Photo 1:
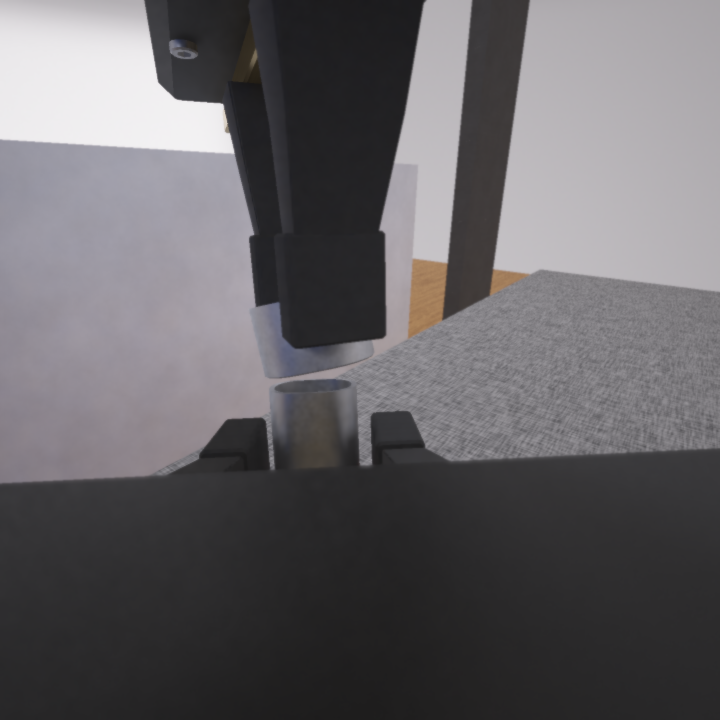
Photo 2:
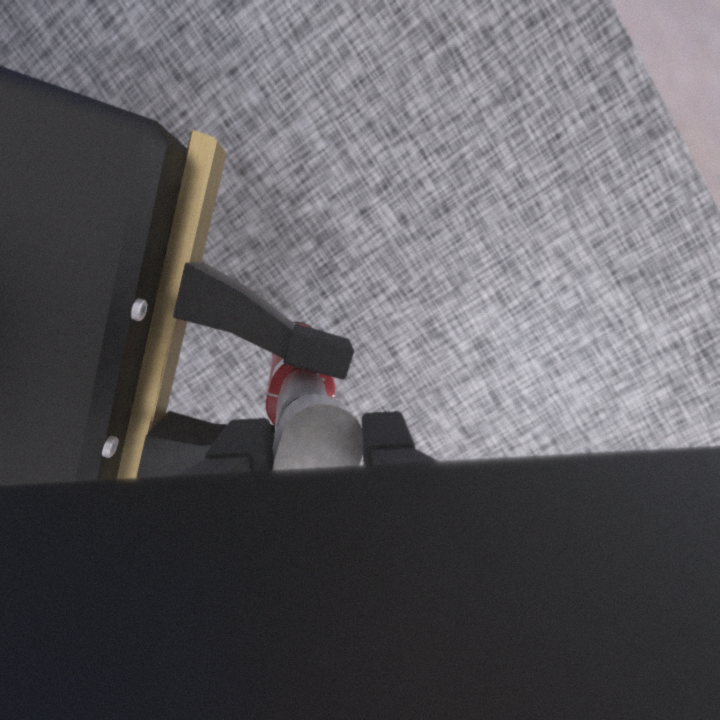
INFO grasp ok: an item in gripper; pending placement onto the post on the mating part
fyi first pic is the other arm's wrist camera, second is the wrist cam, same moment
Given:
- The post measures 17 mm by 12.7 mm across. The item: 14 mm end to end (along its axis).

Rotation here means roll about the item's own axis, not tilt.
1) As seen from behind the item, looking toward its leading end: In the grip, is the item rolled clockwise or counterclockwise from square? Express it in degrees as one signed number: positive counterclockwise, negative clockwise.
-20

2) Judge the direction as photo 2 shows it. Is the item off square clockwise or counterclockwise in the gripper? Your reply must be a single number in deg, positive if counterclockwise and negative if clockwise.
-20

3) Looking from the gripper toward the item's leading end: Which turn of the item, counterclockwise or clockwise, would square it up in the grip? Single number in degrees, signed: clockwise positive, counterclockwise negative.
-20

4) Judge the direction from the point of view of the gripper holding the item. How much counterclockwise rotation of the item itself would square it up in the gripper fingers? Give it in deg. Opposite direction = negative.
20
